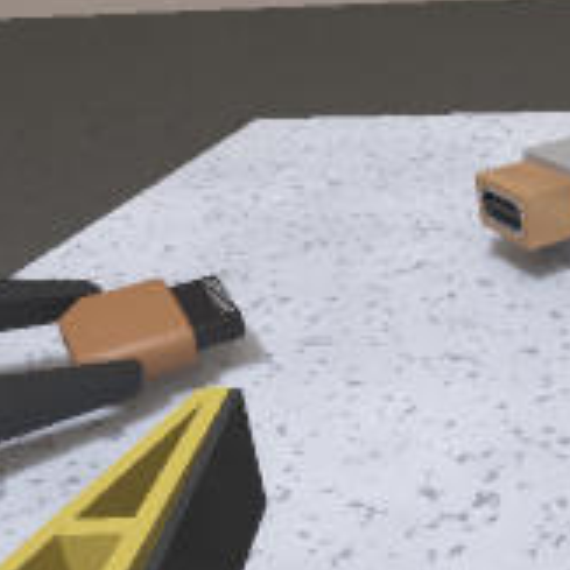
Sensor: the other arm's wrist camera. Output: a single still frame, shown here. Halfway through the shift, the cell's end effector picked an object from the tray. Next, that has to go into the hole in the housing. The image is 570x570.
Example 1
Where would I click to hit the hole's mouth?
(501, 210)
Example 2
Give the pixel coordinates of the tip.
(230, 304)
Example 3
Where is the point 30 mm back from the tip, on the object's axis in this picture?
(97, 343)
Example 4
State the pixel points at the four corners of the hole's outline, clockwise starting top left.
(481, 188), (519, 206), (522, 234), (485, 215)
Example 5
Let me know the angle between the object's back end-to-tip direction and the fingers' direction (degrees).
11.4 degrees
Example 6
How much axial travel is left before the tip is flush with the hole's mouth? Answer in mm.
74.2 mm
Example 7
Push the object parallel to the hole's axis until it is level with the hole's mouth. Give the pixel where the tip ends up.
(500, 225)
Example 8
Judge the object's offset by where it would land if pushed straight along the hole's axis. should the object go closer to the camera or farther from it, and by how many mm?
closer to the camera, 3.3 mm
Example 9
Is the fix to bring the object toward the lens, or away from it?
Toward the lens, 3.3 mm.
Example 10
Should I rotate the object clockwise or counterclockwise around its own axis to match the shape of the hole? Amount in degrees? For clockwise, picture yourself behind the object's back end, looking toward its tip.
Counterclockwise, 17.5 degrees
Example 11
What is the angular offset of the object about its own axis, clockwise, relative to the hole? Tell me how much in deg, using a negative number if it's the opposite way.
17.5
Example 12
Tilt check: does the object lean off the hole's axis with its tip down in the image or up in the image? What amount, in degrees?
Down, 0.2 degrees
